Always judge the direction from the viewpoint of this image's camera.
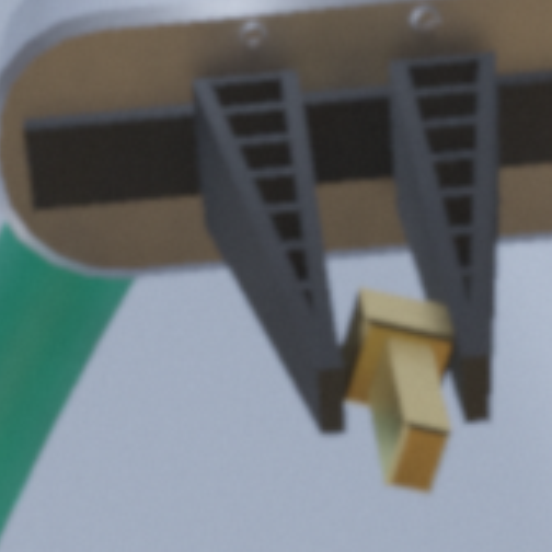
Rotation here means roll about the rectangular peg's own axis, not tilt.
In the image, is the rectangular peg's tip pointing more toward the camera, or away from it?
Toward
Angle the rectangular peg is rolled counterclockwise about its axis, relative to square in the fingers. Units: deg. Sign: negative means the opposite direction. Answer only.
-19
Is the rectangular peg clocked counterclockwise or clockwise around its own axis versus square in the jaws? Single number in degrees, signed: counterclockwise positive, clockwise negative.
-19
